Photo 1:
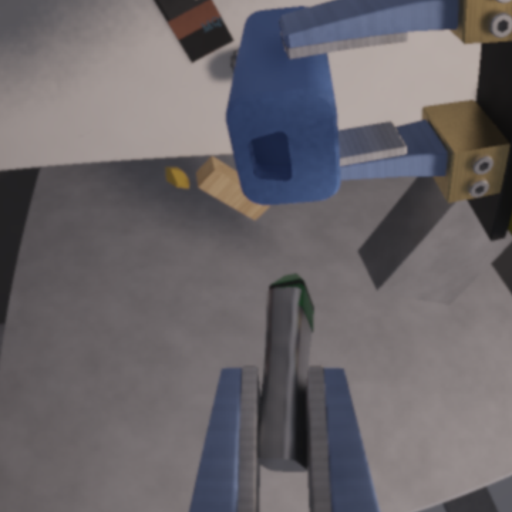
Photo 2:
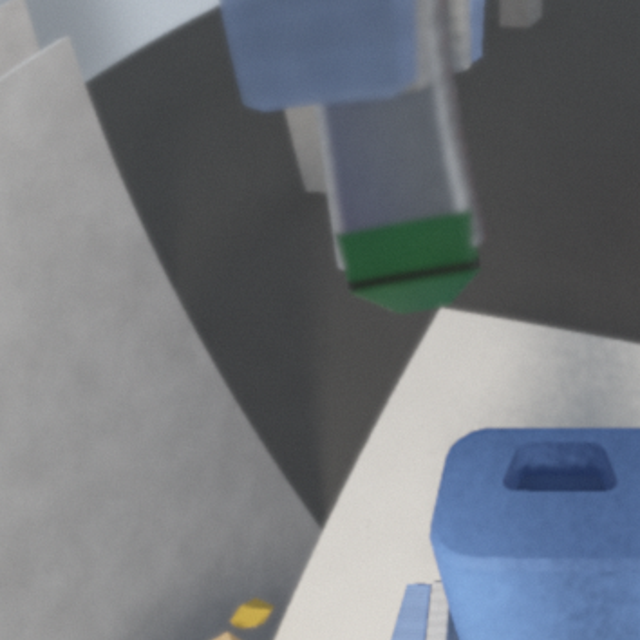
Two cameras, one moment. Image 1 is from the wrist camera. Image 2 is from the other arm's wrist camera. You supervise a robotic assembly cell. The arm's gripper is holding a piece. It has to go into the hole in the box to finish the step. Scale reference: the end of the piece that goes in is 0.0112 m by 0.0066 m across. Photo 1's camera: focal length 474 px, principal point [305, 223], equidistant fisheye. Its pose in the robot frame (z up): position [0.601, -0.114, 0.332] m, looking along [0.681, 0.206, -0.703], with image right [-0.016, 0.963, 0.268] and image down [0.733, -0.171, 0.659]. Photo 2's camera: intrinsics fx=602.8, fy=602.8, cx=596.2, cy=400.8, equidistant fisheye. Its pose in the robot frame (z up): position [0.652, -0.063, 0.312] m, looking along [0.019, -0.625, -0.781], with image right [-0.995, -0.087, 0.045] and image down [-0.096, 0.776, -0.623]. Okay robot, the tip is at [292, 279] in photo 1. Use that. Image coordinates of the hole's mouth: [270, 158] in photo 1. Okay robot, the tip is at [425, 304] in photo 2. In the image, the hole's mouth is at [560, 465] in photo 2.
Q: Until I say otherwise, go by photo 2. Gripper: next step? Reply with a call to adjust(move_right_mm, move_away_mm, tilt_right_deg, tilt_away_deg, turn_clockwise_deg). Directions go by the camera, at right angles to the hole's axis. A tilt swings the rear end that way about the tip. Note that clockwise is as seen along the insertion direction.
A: adjust(11.9, 1.2, 5, -6, 6)
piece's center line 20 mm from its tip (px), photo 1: [286, 382]
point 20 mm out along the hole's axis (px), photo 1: [267, 229]
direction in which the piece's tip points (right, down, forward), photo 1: [0.04, -0.78, 0.62]
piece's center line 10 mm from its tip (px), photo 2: [402, 195]
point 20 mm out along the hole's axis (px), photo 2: [558, 308]
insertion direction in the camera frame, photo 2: [-0.03, 0.79, 0.61]
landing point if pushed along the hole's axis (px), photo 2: [454, 483]
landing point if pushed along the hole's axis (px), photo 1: [291, 199]
